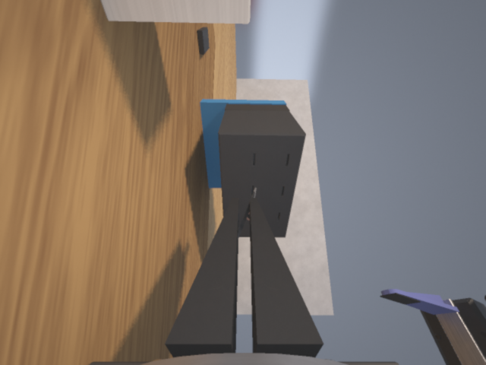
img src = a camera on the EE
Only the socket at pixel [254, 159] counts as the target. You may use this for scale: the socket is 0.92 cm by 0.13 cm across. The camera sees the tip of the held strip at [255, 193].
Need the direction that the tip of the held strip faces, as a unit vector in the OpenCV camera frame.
[0.29, -0.57, 0.77]
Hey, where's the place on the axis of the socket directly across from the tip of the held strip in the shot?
[255, 175]
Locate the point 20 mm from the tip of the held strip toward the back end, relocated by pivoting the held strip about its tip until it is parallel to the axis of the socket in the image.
[256, 214]
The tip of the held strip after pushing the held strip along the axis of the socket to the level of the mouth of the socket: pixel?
[253, 175]
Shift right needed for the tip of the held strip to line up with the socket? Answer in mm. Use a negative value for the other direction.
1
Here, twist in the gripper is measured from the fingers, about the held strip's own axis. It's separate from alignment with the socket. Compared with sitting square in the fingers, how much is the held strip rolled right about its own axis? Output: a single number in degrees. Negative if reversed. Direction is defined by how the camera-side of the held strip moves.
5
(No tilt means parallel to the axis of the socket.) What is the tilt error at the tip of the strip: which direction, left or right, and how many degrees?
Right, 17°
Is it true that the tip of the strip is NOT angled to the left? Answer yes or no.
yes
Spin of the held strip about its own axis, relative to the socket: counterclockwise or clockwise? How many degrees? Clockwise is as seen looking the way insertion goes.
4 deg clockwise
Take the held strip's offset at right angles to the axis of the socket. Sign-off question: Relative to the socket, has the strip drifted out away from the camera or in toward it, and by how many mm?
Out away from the camera, 13 mm
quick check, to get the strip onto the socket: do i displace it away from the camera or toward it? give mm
toward the camera, 13 mm
